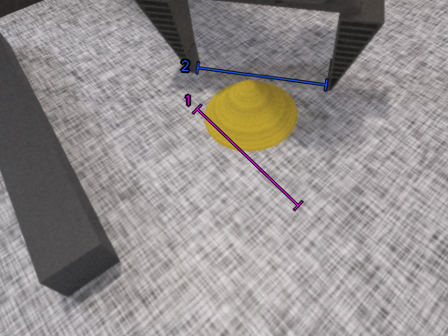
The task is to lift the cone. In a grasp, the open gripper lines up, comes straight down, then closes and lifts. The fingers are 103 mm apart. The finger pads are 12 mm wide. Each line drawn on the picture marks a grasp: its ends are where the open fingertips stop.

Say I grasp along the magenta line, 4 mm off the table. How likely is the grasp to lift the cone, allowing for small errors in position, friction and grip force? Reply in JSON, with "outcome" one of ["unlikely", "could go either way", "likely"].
{"outcome": "unlikely"}
